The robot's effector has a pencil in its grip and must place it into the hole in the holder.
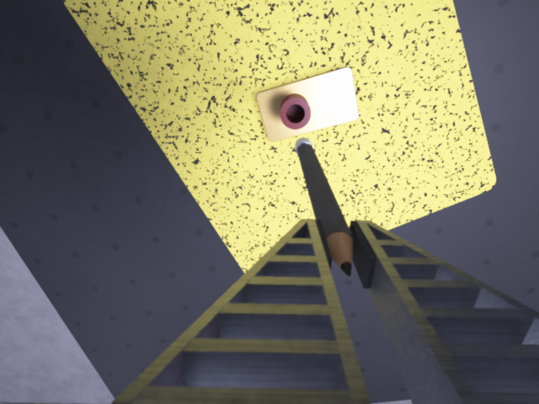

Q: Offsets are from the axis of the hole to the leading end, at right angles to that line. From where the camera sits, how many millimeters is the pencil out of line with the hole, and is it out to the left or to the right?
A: 2.0 mm, to the right

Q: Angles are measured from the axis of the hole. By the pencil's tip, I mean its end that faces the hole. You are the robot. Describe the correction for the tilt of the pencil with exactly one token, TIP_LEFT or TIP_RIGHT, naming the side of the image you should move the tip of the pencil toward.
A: TIP_RIGHT

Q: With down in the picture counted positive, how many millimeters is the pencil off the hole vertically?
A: 4.2 mm

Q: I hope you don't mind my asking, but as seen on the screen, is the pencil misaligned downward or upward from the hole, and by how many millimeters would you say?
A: Downward, 4.2 mm
